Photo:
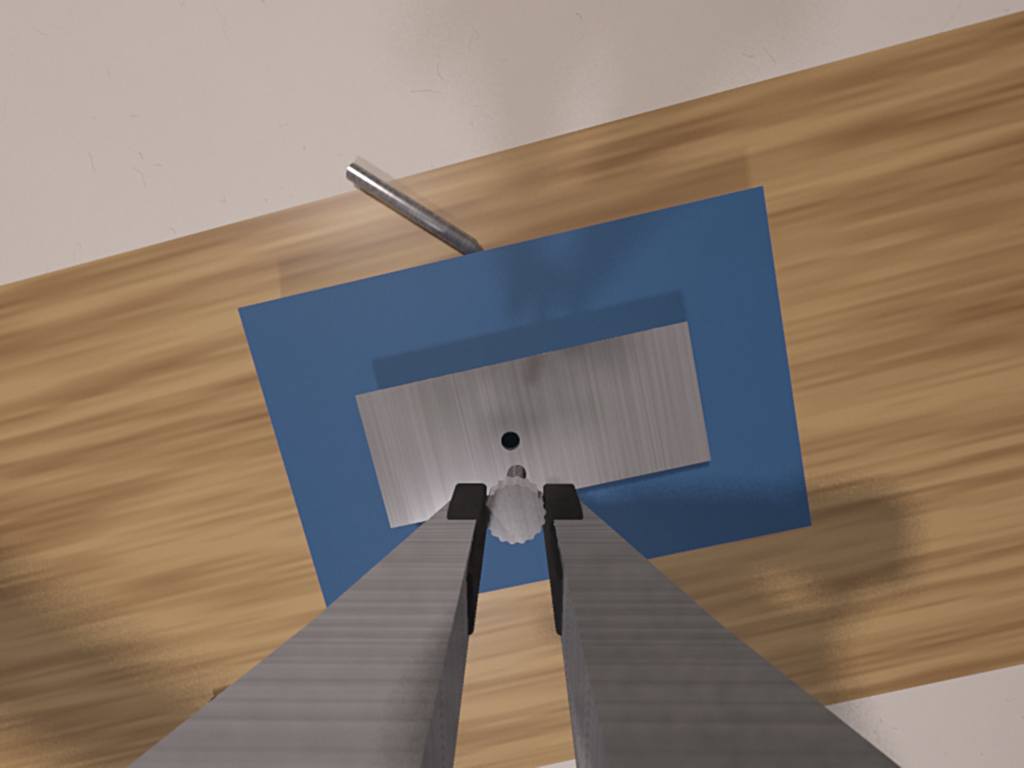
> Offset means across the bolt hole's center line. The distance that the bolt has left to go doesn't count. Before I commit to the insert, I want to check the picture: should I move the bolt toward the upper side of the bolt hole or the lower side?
Move it toward the upper side in the picture.

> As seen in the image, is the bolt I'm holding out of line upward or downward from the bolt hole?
downward

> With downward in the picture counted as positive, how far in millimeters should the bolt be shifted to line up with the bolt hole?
-1.6 mm

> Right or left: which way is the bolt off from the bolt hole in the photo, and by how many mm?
Right, 1.9 mm

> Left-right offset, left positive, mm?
-1.9 mm

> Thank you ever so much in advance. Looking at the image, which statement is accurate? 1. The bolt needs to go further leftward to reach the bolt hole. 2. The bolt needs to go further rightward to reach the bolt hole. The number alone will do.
1
